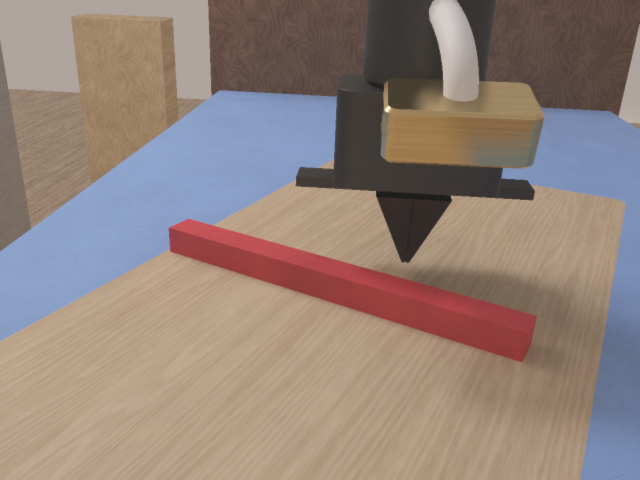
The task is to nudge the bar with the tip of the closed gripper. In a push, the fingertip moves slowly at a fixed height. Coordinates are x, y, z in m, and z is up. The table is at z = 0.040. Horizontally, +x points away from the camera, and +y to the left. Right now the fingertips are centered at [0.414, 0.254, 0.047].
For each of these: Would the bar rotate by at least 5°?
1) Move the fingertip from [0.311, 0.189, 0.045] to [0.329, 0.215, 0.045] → No
